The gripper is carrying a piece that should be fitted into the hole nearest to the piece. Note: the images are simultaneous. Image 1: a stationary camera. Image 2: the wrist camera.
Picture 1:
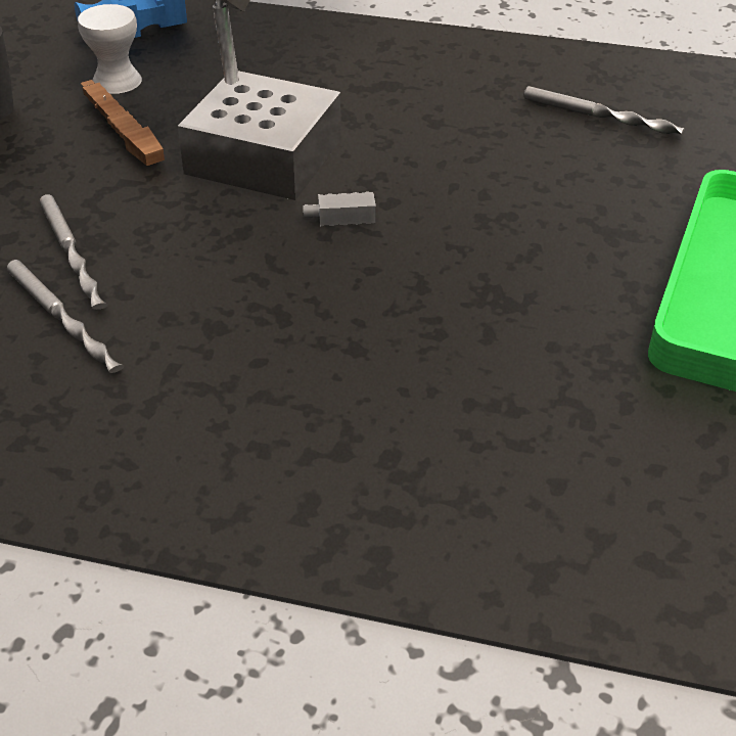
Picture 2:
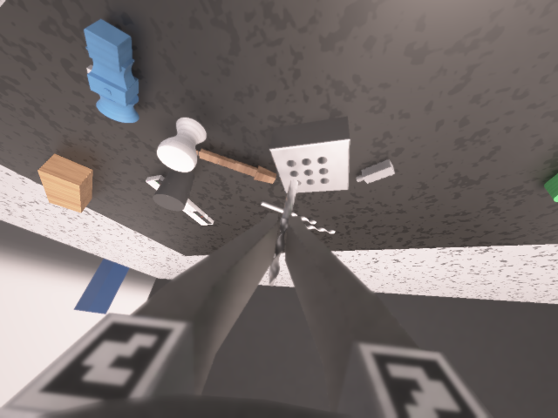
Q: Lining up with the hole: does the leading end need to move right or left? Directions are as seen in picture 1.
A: left
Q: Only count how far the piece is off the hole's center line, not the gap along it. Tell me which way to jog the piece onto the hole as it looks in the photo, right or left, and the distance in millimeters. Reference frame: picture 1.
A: Left, 1.3 millimeters
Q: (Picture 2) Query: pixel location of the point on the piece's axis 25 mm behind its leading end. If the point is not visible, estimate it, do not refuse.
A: x=287, y=209
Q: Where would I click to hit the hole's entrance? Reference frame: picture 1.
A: x=230, y=101
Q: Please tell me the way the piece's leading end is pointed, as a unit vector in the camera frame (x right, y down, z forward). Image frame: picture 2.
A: [0.21, -0.83, 0.52]
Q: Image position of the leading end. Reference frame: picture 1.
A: x=232, y=82
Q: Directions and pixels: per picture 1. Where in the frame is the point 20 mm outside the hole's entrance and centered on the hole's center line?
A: x=226, y=57
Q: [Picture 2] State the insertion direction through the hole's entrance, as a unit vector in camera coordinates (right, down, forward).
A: [0.12, -0.84, 0.53]
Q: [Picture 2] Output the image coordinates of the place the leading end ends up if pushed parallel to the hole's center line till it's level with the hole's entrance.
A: x=295, y=172
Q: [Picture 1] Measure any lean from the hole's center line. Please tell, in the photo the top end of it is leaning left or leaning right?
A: left
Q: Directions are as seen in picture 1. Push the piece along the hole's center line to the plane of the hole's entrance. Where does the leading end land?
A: x=233, y=100
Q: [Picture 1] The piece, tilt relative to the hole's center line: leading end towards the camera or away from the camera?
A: towards
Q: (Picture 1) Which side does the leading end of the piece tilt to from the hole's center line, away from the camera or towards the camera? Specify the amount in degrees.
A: 4 degrees towards
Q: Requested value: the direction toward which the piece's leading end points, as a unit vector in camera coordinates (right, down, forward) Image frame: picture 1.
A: [0.07, 0.76, 0.65]
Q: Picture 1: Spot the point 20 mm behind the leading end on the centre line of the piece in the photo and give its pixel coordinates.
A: x=224, y=36
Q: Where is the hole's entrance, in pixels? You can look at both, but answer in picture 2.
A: x=294, y=173
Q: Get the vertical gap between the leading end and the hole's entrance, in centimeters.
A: 0.87
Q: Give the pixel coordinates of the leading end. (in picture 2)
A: x=294, y=181
